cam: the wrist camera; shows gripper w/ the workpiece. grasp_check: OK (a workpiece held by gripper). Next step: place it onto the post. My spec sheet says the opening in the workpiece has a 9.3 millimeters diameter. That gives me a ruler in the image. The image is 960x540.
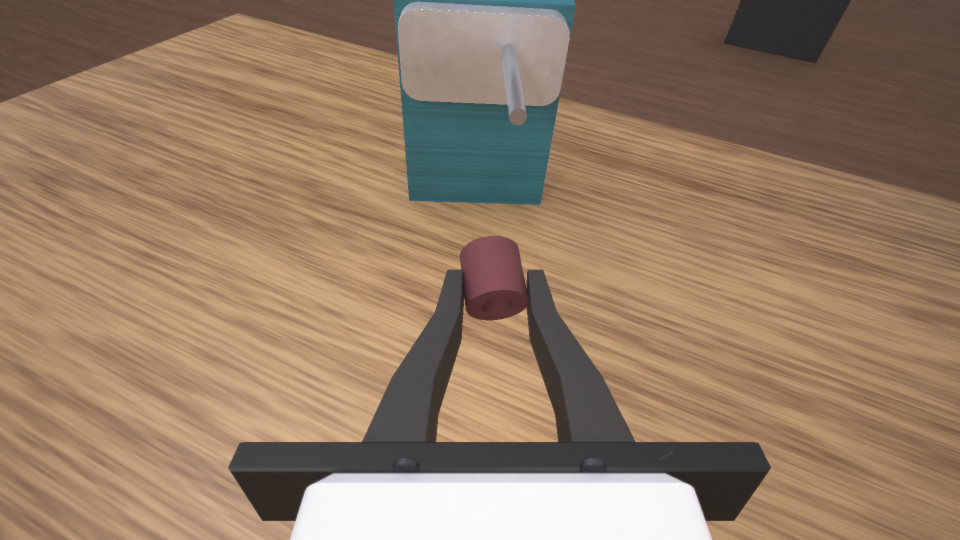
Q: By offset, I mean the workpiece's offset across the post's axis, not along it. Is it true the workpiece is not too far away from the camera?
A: No
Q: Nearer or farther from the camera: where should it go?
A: nearer
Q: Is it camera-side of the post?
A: No.
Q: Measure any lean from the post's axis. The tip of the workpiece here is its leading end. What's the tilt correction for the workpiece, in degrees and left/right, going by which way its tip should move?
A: 5° right
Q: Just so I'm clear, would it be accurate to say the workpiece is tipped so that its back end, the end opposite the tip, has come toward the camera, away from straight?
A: No
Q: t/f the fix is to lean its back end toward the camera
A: true
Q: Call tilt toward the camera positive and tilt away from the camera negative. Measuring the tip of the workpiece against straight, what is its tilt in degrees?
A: +12°
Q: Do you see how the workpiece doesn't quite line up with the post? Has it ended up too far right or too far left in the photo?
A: It's ended up too far left.
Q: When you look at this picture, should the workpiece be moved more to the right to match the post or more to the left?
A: right
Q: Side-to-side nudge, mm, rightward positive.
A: 14.1 mm
